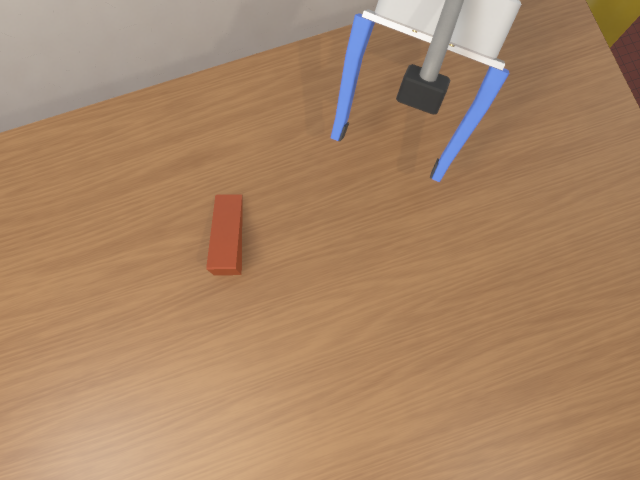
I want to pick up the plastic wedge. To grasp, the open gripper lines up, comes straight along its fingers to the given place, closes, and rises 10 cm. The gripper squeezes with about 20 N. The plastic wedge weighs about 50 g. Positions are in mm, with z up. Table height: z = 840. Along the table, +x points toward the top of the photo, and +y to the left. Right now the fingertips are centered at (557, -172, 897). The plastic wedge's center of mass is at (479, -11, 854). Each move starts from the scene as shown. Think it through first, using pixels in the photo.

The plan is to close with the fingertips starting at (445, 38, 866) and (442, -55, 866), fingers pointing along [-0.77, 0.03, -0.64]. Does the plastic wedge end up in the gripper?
Open fingertips: (173, 274) and (266, 277)
Their height above the table: 26 mm
Way in: clear.
The fingers overlap it by 22 mm from their tips.
Width at the pads: 28 mm
Once gripped, the pads press on it head-on.
Weight: about 50 g
Center of mass: (226, 243)
The pads can hold that.
Answer: Yes

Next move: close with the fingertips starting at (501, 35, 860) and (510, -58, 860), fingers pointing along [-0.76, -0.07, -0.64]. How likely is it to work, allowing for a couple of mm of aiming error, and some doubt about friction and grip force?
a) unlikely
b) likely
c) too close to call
Open fingertips: (181, 222) and (271, 213)
Their height above the table: 20 mm
Way in: clear.
The fingers overlap it by 1 mm from their tips.
They meet a corner or a slope.
That's too steep for friction to hold.
Answer: a

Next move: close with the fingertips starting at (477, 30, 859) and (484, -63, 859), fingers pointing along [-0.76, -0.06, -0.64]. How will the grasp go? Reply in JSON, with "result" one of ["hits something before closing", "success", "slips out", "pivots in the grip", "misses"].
Open fingertips: (185, 244) and (276, 238)
Their height above the table: 19 mm
Way in: clear.
The fingers overlap it by 14 mm from their tips.
Width at the pads: 29 mm
Once gripped, the pads press on it head-on.
Weight: about 50 g
Center of mass: (226, 243)
The pads can hold that.
Answer: {"result": "success"}
